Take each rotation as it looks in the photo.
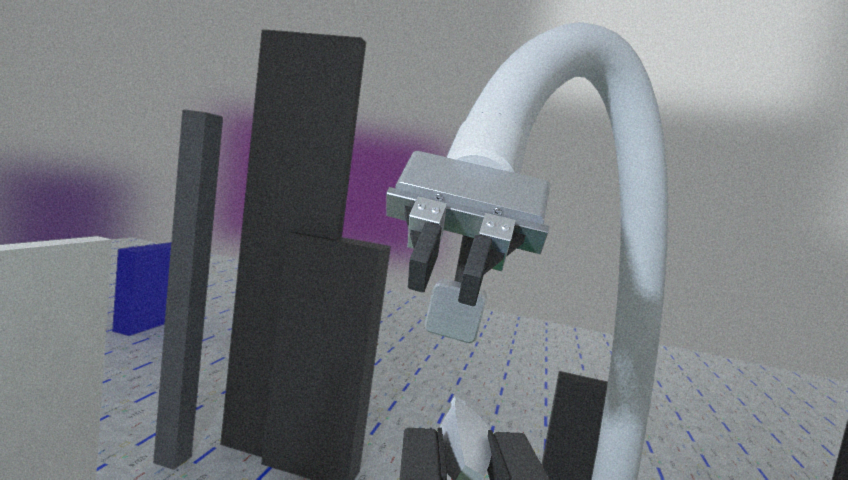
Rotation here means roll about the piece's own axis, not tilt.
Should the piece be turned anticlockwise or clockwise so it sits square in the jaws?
anticlockwise
